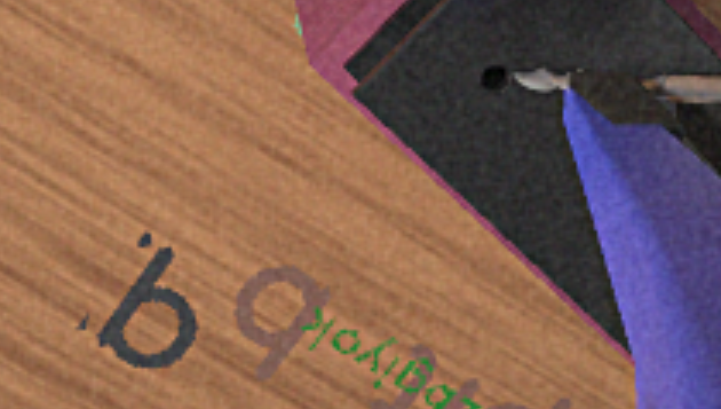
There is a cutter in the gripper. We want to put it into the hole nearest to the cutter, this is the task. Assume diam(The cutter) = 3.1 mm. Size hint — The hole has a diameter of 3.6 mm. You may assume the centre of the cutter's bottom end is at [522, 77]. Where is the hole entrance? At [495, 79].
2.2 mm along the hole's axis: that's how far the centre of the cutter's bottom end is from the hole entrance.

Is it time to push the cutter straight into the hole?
No. Swing the cutter's back end 25° left and 12° toward the bottom of the picture, pivoting on its leading end. Move the cutter 3 mm left and 1 mm toward the bottom of the picture. Then slide it straight in.
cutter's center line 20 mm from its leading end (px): [621, 84]
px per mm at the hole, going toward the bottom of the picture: 7.2
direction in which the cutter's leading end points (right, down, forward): [-0.43, -0.04, 0.90]
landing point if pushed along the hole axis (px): [519, 73]
